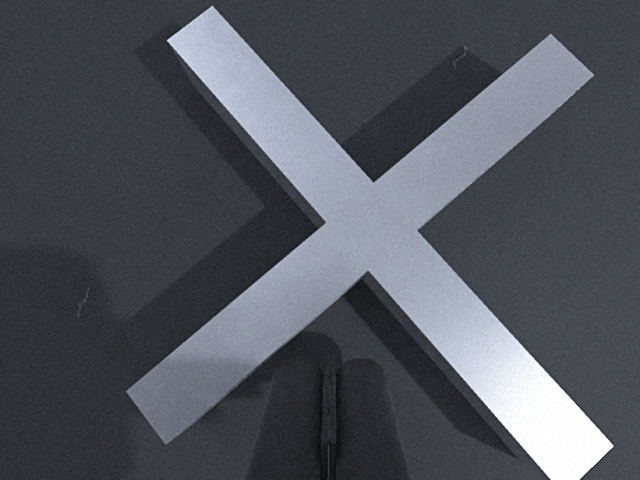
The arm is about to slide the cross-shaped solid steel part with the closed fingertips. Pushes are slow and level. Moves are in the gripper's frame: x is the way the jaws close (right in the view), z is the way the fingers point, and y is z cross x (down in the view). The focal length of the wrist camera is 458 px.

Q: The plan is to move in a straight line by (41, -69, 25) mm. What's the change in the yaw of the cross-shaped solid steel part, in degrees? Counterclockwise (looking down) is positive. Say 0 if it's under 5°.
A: 35

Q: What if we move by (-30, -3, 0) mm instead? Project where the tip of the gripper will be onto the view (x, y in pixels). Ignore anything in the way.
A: (216, 364)

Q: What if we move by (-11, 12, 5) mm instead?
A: (290, 408)

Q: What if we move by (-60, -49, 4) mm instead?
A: (101, 190)
